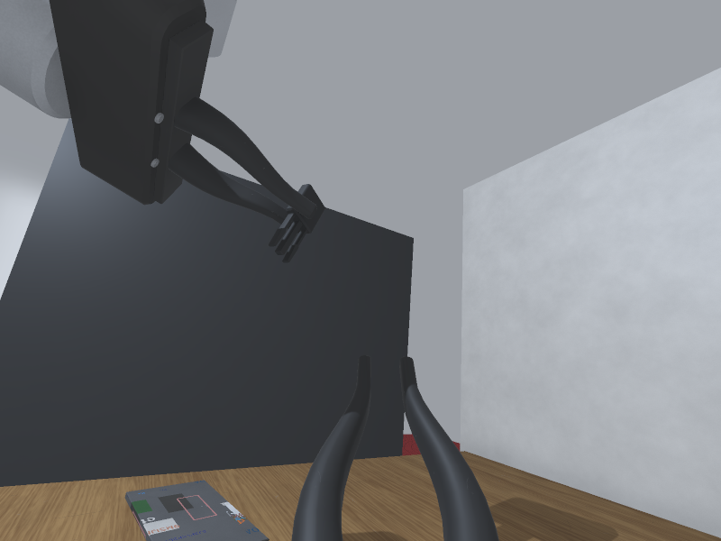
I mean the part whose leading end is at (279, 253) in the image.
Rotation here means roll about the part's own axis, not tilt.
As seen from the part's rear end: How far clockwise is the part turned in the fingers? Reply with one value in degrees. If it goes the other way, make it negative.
-31
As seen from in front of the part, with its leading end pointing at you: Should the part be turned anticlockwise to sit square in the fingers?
yes
